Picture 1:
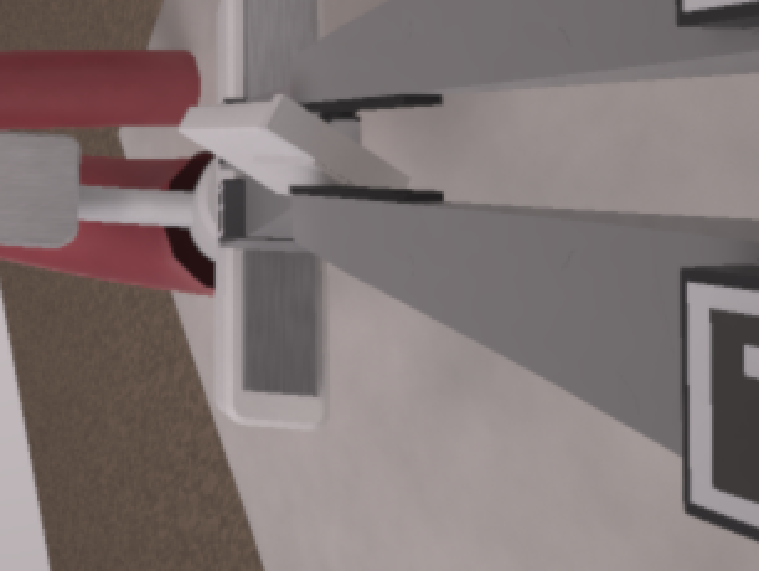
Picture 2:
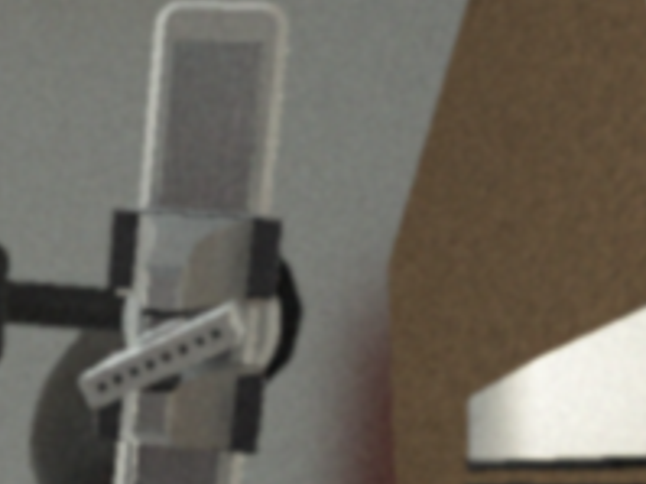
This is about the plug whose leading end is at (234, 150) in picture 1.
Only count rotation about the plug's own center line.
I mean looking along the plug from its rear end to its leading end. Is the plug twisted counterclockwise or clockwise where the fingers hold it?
clockwise

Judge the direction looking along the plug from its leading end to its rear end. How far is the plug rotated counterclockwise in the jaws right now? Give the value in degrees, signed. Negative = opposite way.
30

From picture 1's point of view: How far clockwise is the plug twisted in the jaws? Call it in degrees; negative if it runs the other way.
30

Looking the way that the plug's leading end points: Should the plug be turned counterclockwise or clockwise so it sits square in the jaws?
counterclockwise
